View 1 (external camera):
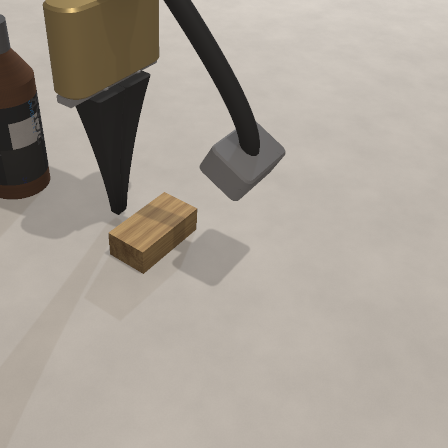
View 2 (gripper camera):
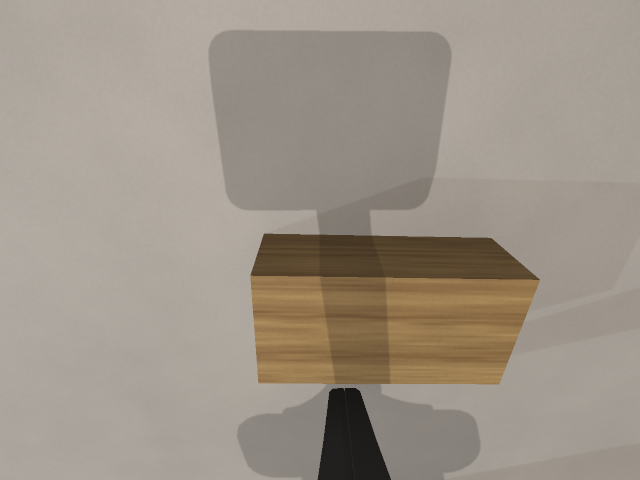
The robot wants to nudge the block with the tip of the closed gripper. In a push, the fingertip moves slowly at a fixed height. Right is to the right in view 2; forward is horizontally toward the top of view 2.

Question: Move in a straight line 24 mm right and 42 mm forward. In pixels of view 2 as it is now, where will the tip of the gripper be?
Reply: [425, 300]

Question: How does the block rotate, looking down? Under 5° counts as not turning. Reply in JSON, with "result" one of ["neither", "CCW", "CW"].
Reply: {"result": "CCW"}
